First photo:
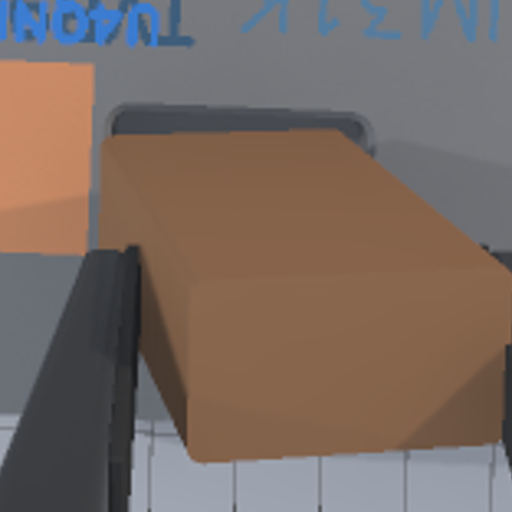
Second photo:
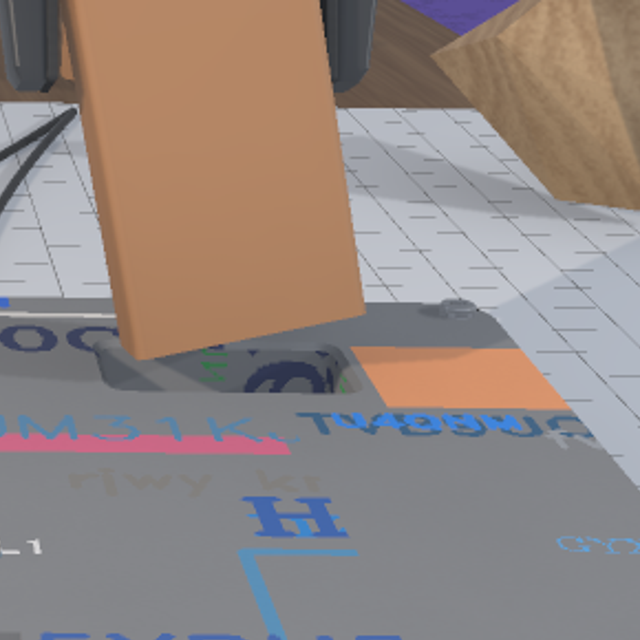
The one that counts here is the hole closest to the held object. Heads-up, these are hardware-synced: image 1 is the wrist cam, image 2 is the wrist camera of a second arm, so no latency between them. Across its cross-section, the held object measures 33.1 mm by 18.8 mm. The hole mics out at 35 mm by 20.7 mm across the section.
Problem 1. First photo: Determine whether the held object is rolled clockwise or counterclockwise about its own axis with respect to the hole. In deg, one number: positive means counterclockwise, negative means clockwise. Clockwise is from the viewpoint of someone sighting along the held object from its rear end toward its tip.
2
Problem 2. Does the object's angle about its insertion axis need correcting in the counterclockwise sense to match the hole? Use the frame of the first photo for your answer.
No.
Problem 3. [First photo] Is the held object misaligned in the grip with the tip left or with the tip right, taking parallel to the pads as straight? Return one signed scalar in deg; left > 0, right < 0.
12
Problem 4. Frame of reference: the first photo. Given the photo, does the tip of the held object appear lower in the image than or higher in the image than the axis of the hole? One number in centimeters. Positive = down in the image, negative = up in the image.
0.1
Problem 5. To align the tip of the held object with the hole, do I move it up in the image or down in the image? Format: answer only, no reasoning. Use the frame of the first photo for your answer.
up
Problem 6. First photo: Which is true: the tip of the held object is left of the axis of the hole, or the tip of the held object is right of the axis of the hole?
left
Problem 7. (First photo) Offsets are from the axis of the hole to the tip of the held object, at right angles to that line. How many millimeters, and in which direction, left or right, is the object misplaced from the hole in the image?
2 mm, left
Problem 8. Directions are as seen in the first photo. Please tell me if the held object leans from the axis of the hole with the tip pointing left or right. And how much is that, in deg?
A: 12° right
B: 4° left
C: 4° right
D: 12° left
D
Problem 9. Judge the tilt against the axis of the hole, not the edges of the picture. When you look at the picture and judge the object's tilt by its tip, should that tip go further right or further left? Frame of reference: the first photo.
The tip should go further right.
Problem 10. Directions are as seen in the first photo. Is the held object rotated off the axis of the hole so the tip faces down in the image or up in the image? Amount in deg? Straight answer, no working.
up, 11°
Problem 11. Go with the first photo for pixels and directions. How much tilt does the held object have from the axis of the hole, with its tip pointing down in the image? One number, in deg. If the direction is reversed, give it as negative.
-11
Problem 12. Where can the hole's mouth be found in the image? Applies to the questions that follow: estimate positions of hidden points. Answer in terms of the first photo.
[237, 190]
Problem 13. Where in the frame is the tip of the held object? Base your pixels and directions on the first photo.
[222, 201]
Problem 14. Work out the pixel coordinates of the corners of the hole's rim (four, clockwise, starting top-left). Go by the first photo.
[111, 109], [368, 119], [363, 272], [105, 261]
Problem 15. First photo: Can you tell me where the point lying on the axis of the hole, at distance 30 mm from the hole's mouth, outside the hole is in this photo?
[240, 208]
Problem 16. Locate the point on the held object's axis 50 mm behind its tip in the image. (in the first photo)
[323, 328]
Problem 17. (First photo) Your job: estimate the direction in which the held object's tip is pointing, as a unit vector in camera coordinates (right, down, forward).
[-0.19, -0.18, 0.97]
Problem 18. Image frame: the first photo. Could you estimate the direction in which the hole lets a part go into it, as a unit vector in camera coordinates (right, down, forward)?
[0.02, 0.02, 1.00]
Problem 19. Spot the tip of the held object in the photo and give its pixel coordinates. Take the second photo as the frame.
[240, 329]
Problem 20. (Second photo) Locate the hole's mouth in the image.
[225, 365]
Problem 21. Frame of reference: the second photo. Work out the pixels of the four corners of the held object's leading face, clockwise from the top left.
[119, 344], [337, 299], [368, 313], [137, 361]
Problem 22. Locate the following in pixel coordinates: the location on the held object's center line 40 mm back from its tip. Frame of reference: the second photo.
[194, 49]
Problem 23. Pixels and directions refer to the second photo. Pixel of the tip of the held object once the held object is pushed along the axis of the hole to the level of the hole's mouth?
[237, 363]
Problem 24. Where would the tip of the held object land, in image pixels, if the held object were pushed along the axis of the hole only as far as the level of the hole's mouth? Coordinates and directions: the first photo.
[222, 198]
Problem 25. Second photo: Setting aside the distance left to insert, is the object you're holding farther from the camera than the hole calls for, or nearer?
Farther
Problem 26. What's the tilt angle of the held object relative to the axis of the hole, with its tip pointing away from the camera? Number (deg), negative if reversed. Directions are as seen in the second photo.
-9
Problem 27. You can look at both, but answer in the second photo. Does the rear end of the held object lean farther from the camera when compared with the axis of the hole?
yes
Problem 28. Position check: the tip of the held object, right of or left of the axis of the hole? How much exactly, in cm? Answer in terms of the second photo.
right, 0.2 cm
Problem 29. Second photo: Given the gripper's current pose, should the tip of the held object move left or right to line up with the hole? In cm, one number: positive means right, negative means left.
-0.2
